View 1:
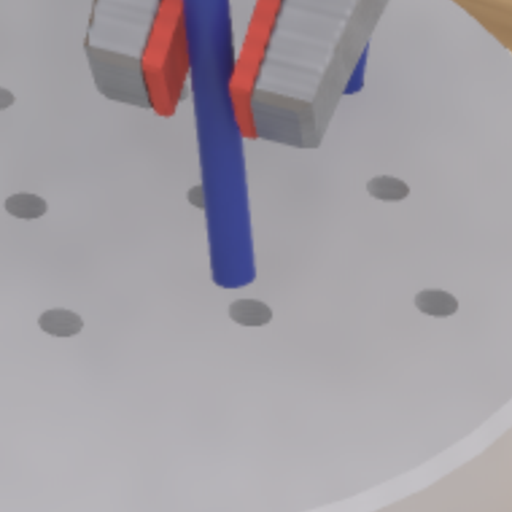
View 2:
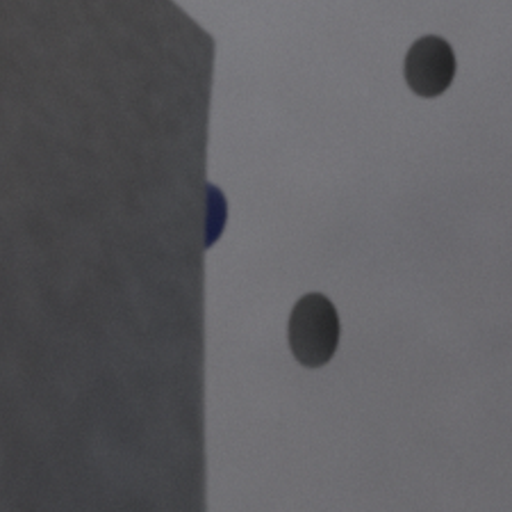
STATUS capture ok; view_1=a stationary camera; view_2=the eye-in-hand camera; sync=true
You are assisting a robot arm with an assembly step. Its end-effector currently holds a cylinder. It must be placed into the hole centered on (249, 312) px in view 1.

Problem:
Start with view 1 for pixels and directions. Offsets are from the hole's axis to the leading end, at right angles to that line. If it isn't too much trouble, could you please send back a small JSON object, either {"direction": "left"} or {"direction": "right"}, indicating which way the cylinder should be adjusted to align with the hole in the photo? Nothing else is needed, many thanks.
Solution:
{"direction": "right"}

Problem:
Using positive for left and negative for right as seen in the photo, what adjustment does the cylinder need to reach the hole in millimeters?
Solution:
-2.3 mm

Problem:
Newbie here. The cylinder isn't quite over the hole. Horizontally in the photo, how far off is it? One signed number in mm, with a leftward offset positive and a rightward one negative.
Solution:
+2.3 mm

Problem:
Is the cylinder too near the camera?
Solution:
Yes

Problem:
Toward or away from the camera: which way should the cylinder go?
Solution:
Away from the camera

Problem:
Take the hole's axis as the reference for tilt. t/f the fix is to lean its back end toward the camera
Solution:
true

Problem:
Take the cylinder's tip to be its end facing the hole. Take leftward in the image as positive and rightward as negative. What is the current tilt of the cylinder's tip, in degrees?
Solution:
-12°

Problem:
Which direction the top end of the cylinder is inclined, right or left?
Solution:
It is inclined to the left.

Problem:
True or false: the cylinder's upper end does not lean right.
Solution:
true
